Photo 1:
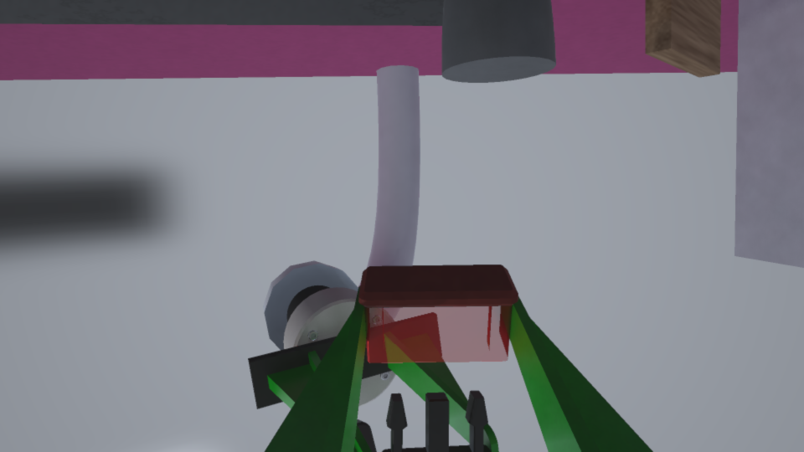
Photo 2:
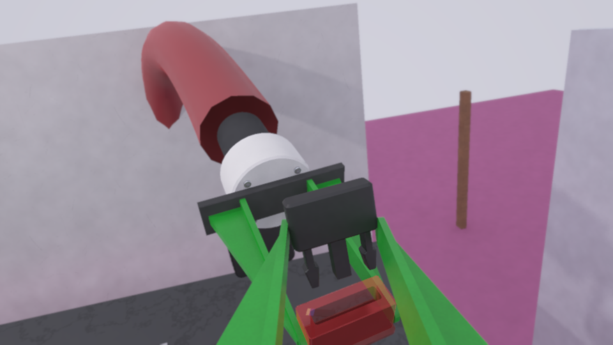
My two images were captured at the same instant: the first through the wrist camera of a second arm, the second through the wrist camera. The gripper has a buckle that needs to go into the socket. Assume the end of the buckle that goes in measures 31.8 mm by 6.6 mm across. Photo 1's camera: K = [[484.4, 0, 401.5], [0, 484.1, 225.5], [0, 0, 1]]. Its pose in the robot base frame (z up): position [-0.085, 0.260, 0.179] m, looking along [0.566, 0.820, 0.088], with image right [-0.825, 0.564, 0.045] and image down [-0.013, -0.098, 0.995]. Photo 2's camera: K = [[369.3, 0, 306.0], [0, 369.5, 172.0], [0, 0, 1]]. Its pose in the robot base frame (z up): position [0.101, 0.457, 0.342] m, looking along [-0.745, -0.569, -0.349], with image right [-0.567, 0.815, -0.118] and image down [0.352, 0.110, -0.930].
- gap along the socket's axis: 15.0 mm
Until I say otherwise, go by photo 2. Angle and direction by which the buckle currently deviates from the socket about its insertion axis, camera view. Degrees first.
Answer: 6.1° clockwise
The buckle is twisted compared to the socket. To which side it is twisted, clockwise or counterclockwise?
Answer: Clockwise
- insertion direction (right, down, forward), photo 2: [0.04, 0.80, 0.59]
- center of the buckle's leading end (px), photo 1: [437, 395]
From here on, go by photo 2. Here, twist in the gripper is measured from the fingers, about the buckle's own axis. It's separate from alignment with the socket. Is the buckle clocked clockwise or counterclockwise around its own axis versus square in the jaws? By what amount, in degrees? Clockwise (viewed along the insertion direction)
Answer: counterclockwise, 14.4°
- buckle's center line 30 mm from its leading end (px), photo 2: [330, 210]
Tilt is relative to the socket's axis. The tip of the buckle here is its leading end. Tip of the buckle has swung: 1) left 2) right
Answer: 2
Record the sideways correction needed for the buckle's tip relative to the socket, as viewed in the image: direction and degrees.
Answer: Left, 10.4°
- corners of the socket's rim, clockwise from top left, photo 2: [308, 311], [374, 285], [382, 298], [315, 325]
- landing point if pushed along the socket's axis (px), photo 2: [341, 295]
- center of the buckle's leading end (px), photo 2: [342, 274]
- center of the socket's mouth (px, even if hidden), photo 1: [435, 346]
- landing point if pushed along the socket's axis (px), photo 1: [437, 355]
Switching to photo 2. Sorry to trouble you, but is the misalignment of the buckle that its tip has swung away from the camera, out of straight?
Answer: No
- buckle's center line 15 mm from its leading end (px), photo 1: [436, 442]
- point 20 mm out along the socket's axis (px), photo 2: [347, 275]
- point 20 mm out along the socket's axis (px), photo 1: [435, 397]
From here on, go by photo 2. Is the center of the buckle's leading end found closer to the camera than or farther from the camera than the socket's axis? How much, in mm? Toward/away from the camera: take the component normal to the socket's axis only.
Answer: farther, 4.4 mm
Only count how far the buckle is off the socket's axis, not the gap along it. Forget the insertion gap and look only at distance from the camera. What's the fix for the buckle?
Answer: Move it toward the camera.
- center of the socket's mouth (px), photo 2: [346, 304]
